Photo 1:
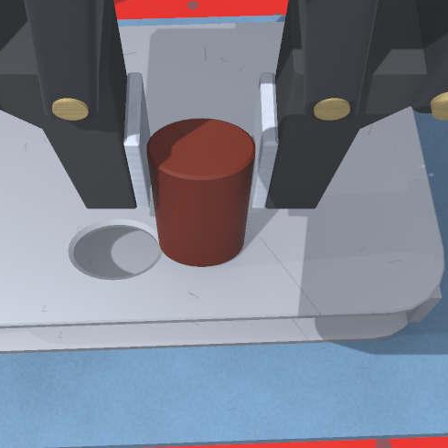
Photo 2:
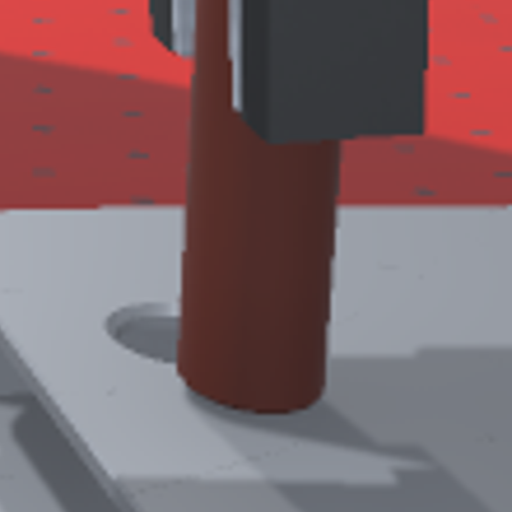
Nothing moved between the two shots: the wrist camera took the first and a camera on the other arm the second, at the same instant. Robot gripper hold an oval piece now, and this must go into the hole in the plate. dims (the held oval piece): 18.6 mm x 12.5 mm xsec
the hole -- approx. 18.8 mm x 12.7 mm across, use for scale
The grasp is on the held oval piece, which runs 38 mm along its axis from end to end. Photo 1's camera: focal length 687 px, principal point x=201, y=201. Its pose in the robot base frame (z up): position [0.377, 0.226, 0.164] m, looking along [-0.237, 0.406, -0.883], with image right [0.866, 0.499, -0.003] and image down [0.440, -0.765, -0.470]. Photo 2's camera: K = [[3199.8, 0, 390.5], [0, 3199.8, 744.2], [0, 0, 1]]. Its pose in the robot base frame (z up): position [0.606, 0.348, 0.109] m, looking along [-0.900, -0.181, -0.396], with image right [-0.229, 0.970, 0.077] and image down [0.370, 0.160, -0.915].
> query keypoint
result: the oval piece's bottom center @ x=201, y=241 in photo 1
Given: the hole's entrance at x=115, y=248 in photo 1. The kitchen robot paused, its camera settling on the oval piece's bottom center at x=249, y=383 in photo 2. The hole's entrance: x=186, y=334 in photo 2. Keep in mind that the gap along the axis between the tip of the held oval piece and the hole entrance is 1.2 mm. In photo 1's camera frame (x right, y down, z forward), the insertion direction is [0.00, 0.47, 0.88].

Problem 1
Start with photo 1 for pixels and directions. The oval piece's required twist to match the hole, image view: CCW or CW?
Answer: CCW
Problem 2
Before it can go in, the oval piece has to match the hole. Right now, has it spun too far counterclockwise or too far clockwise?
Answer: clockwise
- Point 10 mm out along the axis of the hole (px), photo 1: x=110, y=228
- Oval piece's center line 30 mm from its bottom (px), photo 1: x=201, y=171
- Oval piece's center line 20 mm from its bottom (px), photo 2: x=264, y=156
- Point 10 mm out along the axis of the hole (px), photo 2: x=192, y=228
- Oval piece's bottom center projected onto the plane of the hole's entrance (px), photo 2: x=249, y=396
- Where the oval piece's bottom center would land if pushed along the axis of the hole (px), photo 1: x=201, y=243
